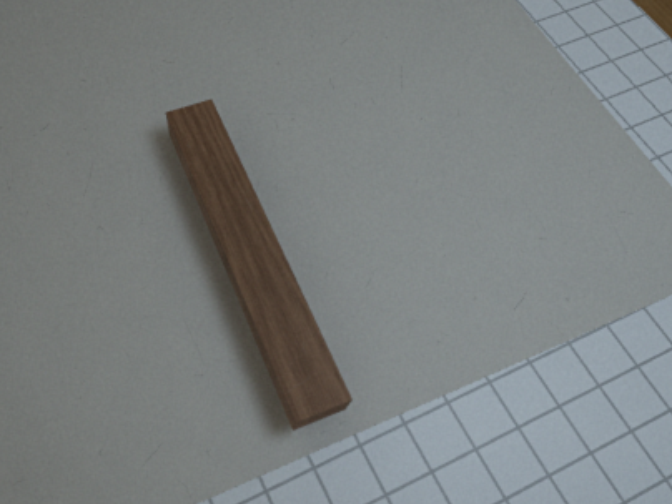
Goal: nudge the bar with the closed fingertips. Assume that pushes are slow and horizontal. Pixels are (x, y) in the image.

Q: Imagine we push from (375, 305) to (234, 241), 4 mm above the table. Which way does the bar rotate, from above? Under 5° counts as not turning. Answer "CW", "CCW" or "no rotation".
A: no rotation
